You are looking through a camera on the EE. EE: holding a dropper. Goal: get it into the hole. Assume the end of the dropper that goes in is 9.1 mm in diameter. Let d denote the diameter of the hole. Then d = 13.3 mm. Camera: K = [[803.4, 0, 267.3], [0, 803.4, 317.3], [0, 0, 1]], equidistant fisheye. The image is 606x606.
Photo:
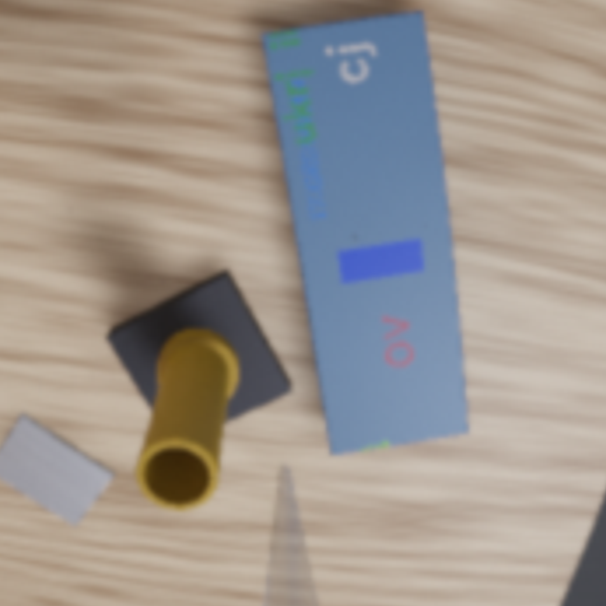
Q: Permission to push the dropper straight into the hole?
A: No. Shift the dropper 1.96 cm left and 0.98 cm away from the camera. Then push it straight in.
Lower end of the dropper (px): (284,469)
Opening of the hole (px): (176,476)
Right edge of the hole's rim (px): (211,479)
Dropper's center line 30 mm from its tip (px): (289,572)
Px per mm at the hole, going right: 5.2
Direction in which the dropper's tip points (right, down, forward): [0.00, -0.33, 0.94]
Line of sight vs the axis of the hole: 31.4°
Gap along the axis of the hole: 1.04 cm
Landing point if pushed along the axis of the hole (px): (283,441)
